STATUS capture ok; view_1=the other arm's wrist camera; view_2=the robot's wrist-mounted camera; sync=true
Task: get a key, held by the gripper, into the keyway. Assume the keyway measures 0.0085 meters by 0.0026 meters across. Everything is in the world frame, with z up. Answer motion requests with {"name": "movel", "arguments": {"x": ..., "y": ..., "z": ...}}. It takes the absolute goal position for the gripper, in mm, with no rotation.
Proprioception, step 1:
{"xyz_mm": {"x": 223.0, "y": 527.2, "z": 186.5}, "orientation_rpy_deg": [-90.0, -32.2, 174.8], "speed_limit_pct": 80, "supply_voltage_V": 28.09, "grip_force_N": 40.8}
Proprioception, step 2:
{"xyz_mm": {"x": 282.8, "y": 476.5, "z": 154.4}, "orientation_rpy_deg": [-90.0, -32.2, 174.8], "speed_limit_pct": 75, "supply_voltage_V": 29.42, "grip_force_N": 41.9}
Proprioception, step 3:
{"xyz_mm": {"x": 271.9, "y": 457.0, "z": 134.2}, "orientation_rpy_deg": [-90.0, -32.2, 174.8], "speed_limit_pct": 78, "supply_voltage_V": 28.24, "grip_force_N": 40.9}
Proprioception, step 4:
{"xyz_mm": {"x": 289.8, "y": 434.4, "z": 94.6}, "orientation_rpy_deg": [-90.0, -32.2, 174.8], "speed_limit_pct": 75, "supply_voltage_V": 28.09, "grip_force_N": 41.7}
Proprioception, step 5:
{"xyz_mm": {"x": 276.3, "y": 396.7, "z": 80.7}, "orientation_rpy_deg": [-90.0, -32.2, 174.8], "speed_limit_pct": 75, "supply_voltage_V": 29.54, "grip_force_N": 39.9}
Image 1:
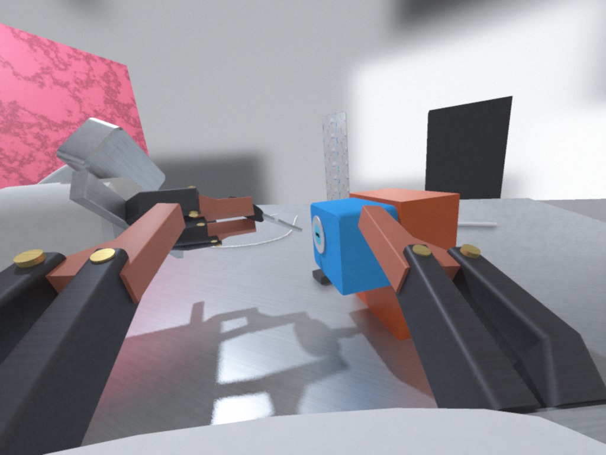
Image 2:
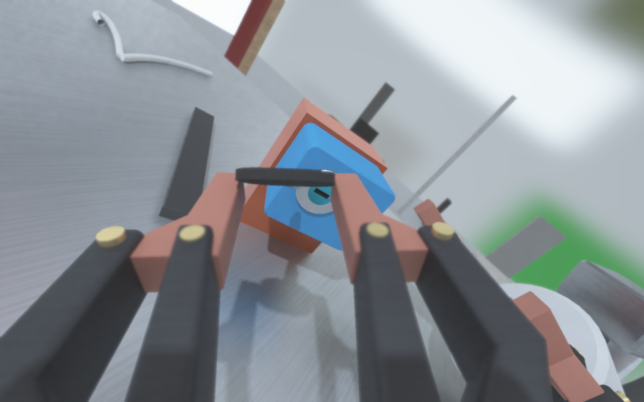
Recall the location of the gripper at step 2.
{"x": 282.8, "y": 476.5, "z": 154.4}
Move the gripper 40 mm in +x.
{"name": "movel", "arguments": {"x": 316.3, "y": 396.7, "z": 80.7}}
